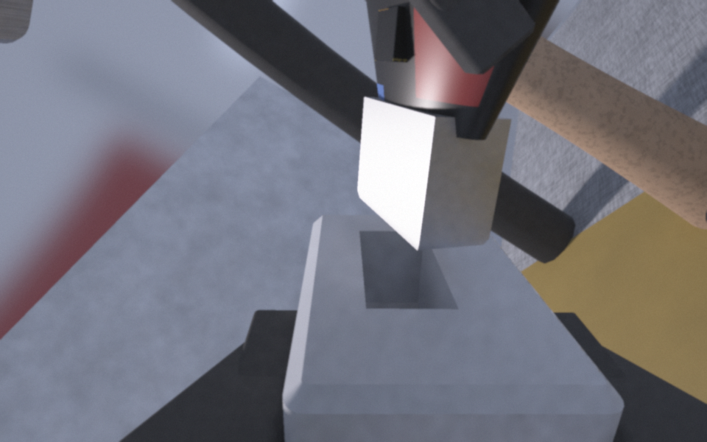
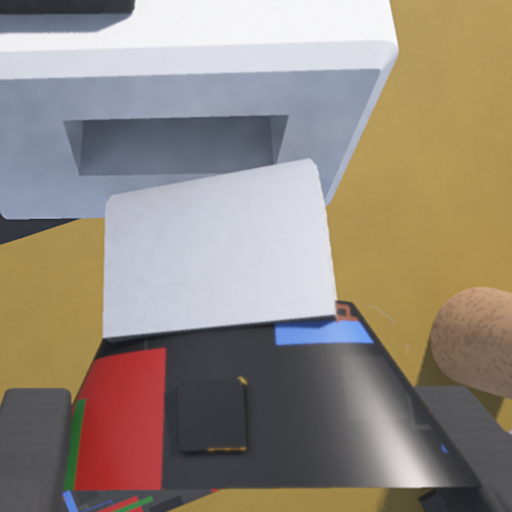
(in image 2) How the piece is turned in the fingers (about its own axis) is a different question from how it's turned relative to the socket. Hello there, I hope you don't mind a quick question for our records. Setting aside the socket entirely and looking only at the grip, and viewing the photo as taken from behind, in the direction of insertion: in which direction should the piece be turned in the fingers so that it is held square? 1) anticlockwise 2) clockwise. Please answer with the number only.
2

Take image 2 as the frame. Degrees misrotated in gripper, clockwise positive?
-22°

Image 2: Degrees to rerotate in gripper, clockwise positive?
+22°

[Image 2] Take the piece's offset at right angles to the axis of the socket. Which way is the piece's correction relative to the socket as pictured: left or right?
Left

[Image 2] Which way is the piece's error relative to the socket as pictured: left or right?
Right

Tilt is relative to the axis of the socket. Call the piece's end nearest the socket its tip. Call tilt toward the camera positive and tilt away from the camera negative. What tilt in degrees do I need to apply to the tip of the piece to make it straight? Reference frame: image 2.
-2°

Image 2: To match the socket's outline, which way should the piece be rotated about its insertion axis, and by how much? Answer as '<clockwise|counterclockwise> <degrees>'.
clockwise 17

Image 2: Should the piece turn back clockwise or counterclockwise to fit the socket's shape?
clockwise

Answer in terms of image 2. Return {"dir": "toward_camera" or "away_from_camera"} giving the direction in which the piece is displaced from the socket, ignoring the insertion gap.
{"dir": "away_from_camera"}

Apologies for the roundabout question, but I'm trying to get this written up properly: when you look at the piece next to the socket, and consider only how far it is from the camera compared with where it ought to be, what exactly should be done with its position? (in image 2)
Move it closer to the camera
